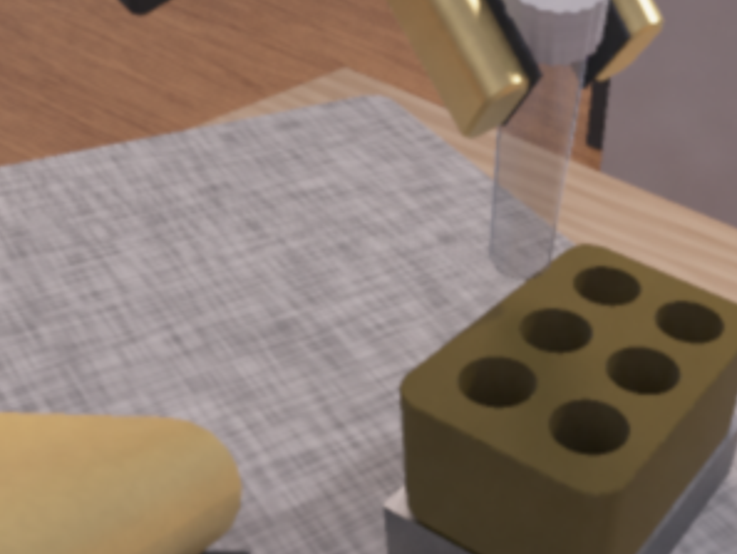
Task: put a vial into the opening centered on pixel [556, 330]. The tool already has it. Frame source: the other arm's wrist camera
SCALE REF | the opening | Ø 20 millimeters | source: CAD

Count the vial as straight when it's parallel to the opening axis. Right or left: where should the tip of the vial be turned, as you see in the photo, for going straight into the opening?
right
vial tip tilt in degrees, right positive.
-3
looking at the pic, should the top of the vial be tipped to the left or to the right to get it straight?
left
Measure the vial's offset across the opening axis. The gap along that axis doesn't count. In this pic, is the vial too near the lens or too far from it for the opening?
Too far
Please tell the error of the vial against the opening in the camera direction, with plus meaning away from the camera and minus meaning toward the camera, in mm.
+14.2 mm
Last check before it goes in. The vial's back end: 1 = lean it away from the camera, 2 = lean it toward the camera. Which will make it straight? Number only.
1
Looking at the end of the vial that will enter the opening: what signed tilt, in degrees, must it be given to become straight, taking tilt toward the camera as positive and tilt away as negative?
21°
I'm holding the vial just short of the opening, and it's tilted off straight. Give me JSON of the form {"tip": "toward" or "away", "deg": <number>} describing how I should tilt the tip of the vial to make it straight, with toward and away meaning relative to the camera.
{"tip": "toward", "deg": 21}
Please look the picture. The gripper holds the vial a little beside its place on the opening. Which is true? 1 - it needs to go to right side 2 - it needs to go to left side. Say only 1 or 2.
1
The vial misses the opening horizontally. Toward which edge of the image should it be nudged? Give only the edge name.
right
